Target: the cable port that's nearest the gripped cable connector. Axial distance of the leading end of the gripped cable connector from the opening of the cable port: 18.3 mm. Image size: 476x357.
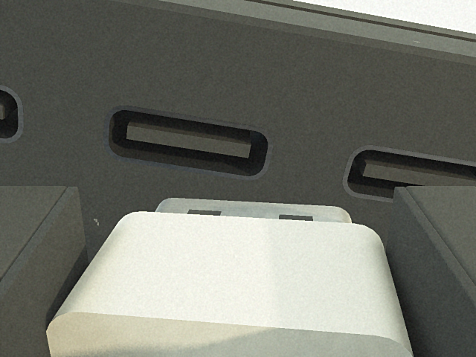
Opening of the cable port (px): [188, 144]
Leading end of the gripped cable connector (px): [252, 227]
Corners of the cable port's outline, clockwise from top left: [110, 107], [271, 133], [261, 178], [107, 154]
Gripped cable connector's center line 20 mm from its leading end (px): [231, 339]
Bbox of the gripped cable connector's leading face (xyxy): [156, 195, 353, 259]
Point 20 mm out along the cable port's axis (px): [175, 208]
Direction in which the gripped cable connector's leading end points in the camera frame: [0.12, -0.40, 0.91]
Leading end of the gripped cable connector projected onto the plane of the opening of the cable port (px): [248, 165]
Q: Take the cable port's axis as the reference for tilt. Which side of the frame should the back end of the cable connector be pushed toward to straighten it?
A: Right
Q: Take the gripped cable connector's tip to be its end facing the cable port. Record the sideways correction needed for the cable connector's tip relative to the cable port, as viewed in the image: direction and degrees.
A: Left, 7°
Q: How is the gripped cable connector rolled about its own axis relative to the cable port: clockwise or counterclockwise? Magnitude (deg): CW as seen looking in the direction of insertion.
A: Counterclockwise, 10°
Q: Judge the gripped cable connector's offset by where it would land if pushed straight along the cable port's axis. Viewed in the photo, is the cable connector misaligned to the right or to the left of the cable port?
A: Right
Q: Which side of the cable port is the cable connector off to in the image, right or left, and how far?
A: Right, 9 mm
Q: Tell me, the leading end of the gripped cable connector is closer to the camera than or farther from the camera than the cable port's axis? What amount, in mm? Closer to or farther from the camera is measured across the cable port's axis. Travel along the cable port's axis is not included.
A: Farther, 3 mm
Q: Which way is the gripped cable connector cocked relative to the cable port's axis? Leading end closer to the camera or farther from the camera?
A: Farther
